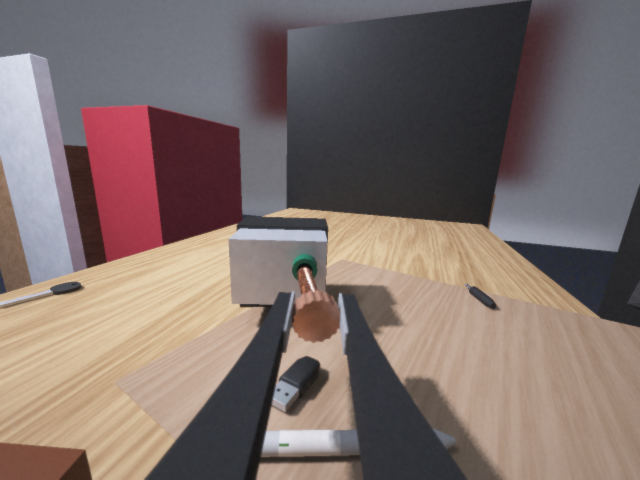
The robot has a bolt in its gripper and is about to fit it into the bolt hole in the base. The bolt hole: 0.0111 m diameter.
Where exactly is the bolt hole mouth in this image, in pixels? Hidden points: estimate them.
(304,270)
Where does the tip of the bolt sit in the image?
(304,274)
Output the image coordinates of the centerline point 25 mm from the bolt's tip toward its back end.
(309,292)
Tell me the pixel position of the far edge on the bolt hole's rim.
(304,278)
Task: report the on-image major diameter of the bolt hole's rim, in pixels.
16
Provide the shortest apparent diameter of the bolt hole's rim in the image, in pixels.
15
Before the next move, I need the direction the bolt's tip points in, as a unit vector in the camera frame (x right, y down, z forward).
[-0.17, -0.31, 0.94]
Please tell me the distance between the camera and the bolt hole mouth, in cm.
18.8 cm
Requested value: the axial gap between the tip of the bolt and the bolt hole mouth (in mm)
4
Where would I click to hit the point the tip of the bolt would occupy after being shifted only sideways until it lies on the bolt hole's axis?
(304,273)
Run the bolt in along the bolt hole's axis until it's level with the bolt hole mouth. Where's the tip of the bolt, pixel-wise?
(304,271)
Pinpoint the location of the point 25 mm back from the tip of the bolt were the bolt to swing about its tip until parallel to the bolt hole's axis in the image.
(303,290)
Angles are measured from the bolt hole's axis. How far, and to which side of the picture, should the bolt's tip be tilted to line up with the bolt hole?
8° to the right
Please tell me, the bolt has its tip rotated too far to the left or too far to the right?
Too far to the left.
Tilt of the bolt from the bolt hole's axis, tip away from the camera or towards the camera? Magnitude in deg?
3 degrees towards
